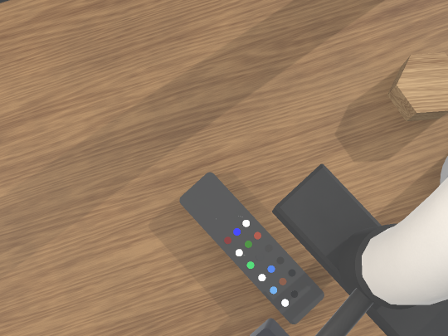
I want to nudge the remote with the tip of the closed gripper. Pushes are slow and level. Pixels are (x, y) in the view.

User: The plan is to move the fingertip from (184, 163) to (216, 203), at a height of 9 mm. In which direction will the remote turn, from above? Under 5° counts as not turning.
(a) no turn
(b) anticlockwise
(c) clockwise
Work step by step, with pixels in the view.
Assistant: In the view, it goes mostly down.
The center of mass is at (251, 247).
The push's line passes through the center of mass.
Pushing down, through the center of mass, slides it with almost no turn.
Answer: a
